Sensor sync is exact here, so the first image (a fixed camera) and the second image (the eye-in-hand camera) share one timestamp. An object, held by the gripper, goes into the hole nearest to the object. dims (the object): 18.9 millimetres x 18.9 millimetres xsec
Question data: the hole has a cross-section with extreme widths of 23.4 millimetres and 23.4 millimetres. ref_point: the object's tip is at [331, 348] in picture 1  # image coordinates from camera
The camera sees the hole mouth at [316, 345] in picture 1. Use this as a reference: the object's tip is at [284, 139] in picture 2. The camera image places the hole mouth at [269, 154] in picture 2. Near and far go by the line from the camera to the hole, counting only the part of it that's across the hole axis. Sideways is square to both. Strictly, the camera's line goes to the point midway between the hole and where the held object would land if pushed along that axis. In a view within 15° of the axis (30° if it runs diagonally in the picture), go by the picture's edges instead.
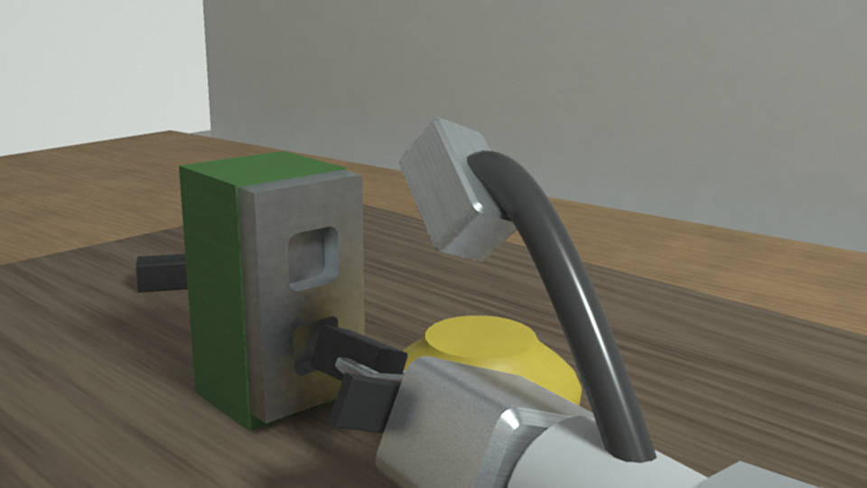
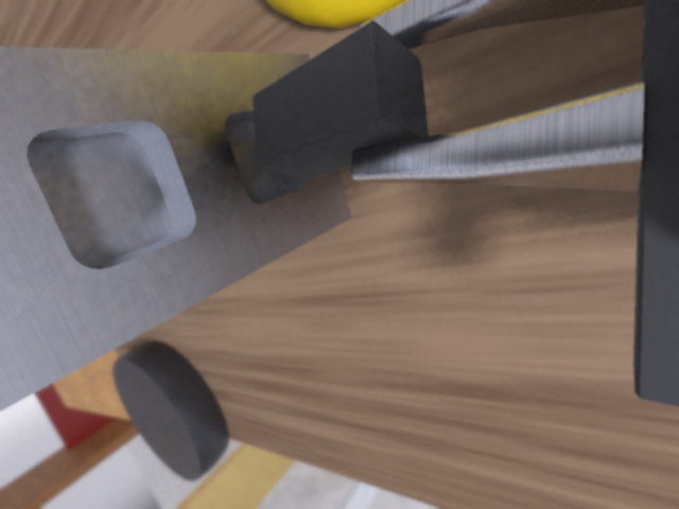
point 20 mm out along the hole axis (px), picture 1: [343, 360]
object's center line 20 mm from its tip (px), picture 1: [362, 361]
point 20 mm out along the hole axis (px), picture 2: [325, 137]
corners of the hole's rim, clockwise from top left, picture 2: [220, 114], [286, 106], [309, 186], [251, 208]
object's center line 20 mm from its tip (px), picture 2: [343, 111]
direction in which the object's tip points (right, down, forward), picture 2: [-0.76, 0.13, 0.64]
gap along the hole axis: 7.2 mm
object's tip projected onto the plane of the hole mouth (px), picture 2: [265, 145]
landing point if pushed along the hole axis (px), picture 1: [321, 343]
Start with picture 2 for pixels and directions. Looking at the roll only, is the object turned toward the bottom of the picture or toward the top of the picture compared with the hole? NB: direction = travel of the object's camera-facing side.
up
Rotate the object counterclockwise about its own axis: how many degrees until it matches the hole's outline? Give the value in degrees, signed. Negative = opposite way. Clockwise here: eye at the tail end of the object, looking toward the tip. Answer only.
24
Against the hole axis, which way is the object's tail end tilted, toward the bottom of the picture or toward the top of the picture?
up
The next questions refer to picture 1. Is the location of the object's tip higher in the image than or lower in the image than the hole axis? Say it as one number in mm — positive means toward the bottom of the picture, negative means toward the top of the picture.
-1.9
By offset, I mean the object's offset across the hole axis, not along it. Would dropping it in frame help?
Yes
